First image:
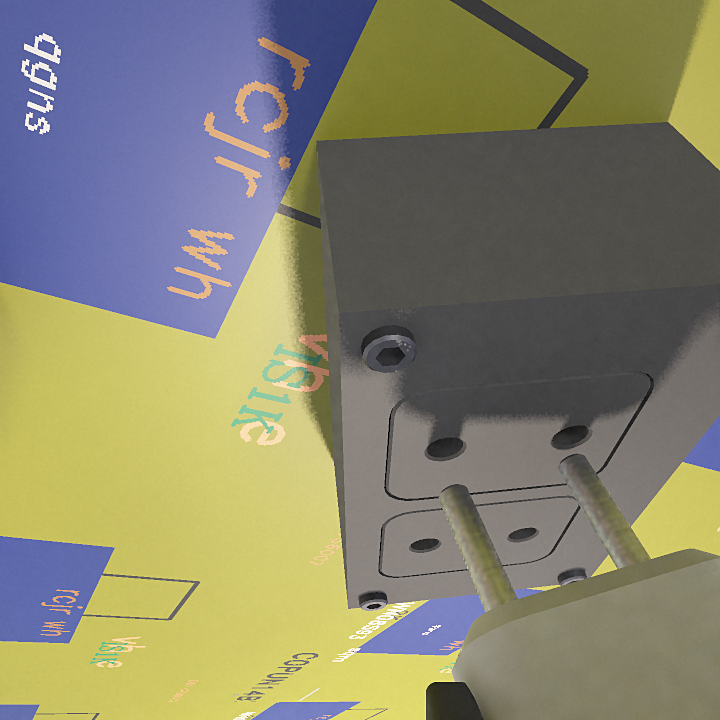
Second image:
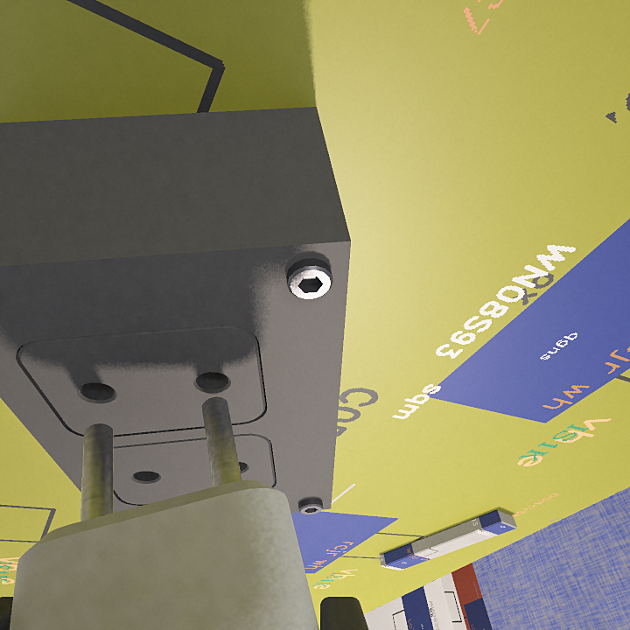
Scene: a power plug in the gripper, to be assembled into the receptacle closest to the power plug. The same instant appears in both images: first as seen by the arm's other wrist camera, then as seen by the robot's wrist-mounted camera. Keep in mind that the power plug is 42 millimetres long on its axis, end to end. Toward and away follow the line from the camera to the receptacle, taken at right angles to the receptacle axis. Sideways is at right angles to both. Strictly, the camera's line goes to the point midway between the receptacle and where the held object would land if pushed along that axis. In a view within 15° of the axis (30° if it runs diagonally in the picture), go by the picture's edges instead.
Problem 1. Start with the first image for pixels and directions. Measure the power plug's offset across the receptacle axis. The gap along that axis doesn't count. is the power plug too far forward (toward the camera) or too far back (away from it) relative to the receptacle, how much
too far back, 3 mm

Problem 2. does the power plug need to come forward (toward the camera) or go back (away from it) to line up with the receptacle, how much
forward, 3 mm

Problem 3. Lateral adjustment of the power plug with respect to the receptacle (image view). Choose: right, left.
Right

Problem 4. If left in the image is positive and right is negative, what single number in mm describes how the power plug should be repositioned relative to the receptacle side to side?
-1 mm

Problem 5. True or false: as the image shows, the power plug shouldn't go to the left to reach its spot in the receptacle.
True

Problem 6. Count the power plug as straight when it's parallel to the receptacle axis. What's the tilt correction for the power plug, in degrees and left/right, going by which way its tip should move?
9° right

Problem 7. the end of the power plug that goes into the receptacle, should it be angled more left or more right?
right
